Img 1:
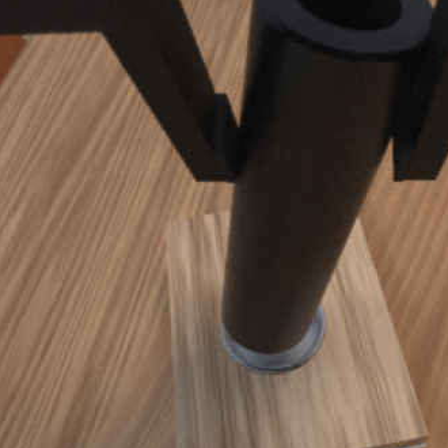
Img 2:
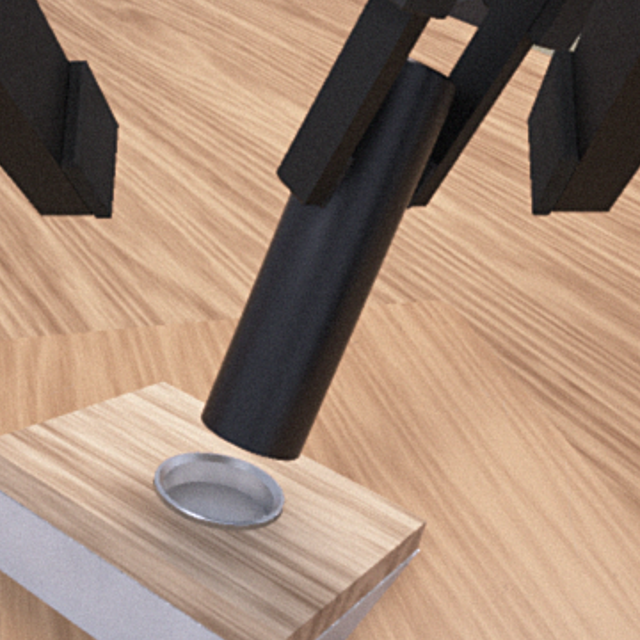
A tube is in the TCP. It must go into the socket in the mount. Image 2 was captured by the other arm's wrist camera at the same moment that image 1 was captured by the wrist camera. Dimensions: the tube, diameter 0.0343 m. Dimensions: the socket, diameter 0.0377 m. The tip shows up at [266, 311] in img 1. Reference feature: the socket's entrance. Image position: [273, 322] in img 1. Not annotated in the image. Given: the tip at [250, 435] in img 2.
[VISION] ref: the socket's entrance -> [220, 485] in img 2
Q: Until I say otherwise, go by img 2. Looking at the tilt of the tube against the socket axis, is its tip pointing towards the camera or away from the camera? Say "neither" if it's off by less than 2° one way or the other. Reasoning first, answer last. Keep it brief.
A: If it were straight, the tube would be seen about 64° from end-on
It's seen about 73° from end-on
Its back end leans 73 - 64 = 9° away from the camera, so its tip points towards the camera
Answer: Towards

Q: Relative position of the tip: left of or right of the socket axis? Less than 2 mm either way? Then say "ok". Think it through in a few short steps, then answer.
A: Tip at [250, 435], socket at [220, 485]
Gap along the axis ≈ 23.2 mm
Pushed straight in, it lands at [235, 496]
Its miss has a component of 16.8 px right
Scale that way ≈ 3.02 px/mm
Offset = 16.8 / 3.02 = 5.6 mm
Answer: Right

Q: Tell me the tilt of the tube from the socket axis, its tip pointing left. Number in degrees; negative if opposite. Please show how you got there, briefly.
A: Tip at [250, 435]
50 mm back along its center line: [310, 291]
If it were straight, that would be at [286, 289]
The difference has a component of 23.9 px right
At about 3.28 px/mm, that's 23.9 / 3.28 = 7.3 mm
Its back end leans asin(7.3 / 50) = 8° that way, so its tip points left
Answer: 8

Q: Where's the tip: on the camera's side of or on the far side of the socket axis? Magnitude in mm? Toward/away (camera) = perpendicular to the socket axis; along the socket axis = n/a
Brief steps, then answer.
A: Img 2: tip at [250, 435], socket at [220, 485]
Img 1: tip at [266, 311], socket at [273, 322]
Let g be the gap along the axis, d the offset away from img 2's camera, and s the offset to the right in img 2
s ≈ 5.6 mm
In img 2 it looks 17.7 mm out along the axis: 0.87 g + 0.5 d - 0.01 s = 17.7
In img 1 it looks -1.5 mm across the axis (right is positive): 0.88 d + 0.48 s = -1.5
Solving: g = 23.1 mm, d = -4.8 mm
Answer: Camera's side, 4.8 mm

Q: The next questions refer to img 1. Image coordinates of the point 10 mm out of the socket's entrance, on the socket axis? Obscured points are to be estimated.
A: [270, 310]

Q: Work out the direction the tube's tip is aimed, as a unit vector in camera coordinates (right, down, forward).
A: [-0.16, 0.55, 0.82]

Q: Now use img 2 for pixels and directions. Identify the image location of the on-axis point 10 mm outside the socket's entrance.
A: [226, 459]

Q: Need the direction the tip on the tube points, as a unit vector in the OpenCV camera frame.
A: [-0.38, 0.91, 0.19]

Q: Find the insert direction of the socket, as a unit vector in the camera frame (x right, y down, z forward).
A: [-0.23, 0.91, 0.36]

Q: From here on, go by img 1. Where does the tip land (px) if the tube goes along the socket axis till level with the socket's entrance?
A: [272, 338]
